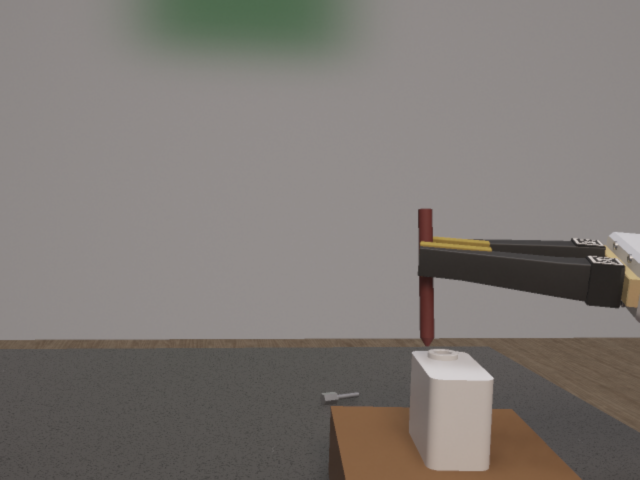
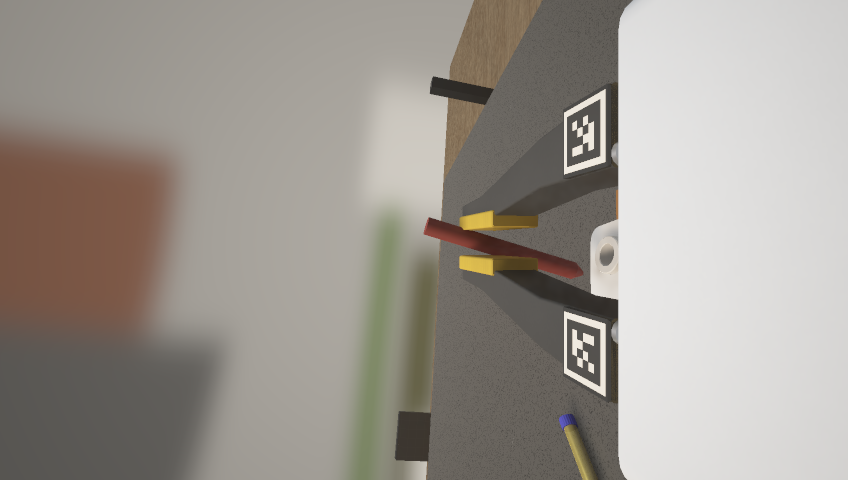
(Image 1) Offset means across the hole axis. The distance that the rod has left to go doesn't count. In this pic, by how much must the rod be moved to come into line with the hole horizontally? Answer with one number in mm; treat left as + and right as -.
-9.1 mm

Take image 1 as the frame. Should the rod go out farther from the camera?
Yes

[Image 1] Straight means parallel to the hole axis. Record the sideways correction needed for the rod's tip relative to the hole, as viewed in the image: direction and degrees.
Left, 3°

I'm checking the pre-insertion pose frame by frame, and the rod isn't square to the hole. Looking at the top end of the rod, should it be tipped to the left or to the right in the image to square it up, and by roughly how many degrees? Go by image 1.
To the right, about 3°

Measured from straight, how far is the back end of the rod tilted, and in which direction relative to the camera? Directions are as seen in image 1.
9°, away from the camera

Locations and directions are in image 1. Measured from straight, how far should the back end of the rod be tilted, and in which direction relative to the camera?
9°, toward the camera
